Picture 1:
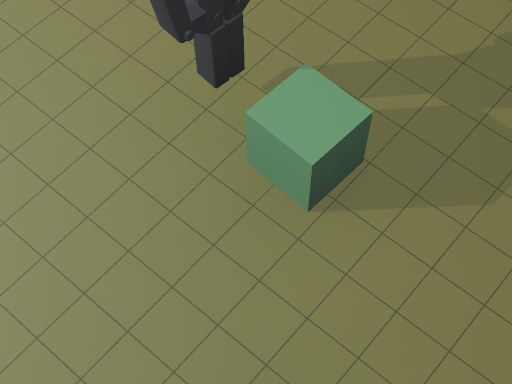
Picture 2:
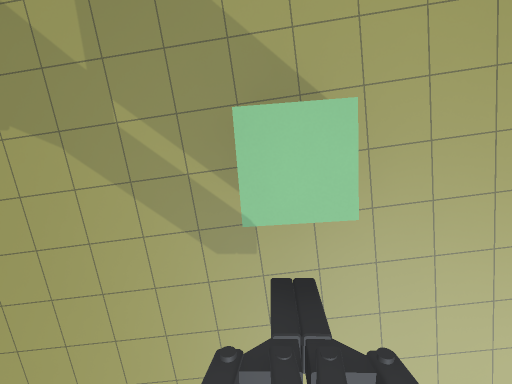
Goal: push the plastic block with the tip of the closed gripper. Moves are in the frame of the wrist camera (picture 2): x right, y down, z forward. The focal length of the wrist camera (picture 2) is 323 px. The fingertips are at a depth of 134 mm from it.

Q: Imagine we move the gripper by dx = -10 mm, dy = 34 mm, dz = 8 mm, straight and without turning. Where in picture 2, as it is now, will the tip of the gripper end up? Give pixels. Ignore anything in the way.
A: (267, 365)

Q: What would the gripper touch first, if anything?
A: Nothing

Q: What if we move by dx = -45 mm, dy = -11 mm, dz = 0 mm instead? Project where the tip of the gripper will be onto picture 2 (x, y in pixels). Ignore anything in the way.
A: (185, 265)

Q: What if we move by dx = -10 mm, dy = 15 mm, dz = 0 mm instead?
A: (268, 329)

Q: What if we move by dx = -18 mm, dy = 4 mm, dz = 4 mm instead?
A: (250, 300)

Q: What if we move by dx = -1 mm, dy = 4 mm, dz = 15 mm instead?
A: (287, 291)
